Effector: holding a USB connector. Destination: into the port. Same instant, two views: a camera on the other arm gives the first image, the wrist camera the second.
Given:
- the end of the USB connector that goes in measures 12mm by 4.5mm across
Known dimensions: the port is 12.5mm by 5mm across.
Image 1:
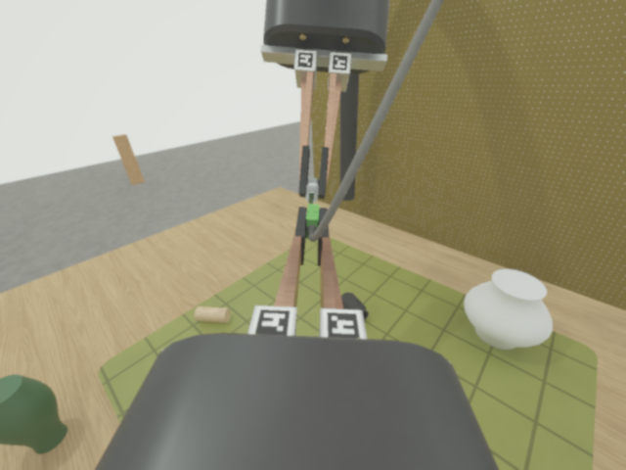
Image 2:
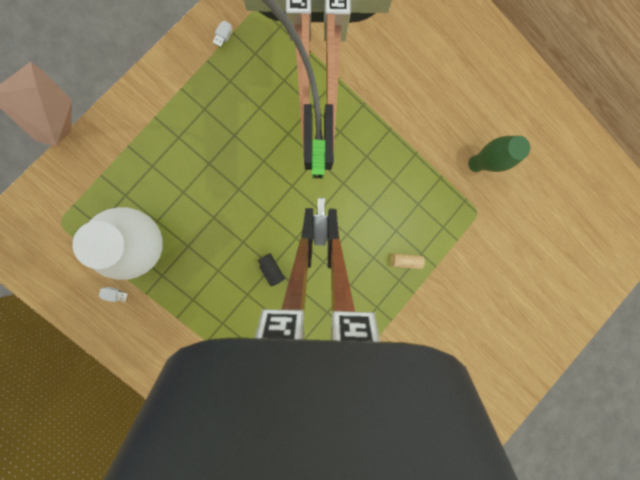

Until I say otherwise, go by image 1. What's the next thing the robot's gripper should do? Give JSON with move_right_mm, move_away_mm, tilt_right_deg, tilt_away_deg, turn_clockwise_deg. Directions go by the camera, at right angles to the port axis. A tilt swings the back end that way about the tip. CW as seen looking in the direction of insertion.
{"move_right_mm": 3.1, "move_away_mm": 4.2, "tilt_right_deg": 0, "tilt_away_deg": -1, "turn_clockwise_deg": 1}
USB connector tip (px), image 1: [311, 199]
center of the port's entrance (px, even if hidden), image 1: [313, 213]
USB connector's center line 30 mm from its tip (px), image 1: [313, 185]
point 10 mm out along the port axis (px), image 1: [314, 207]
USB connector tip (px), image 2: [321, 199]
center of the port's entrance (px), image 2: [317, 176]
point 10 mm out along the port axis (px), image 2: [317, 190]
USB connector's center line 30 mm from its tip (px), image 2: [320, 241]
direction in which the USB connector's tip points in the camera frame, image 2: [0.03, -1.00, -0.03]
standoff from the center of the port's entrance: 16.9 mm
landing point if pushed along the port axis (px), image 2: [321, 175]
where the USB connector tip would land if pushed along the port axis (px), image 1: [310, 208]
